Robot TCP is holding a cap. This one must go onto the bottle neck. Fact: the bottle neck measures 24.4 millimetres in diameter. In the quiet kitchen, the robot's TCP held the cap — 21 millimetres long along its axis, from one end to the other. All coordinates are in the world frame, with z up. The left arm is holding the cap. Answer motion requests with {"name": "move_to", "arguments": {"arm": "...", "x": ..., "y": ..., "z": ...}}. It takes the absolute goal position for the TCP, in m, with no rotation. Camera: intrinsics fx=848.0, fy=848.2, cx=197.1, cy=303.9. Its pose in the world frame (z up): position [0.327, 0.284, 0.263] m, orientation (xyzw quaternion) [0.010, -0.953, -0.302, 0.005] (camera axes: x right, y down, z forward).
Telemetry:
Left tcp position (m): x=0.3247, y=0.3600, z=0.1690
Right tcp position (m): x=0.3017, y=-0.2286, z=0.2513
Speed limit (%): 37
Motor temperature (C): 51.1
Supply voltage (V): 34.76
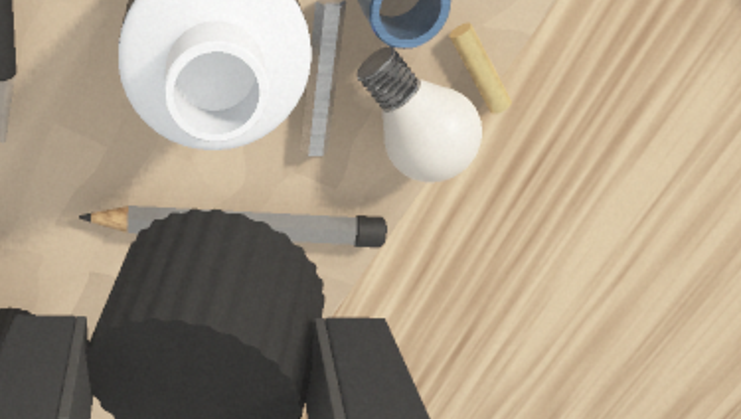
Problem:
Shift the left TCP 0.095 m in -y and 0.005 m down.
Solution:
{"name": "move_to", "arguments": {"arm": "left", "x": 0.3247, "y": 0.2650, "z": 0.1640}}

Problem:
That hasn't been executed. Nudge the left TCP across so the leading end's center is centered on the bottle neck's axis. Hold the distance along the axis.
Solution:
{"name": "move_to", "arguments": {"arm": "left", "x": 0.3240, "y": 0.3608, "z": 0.1690}}
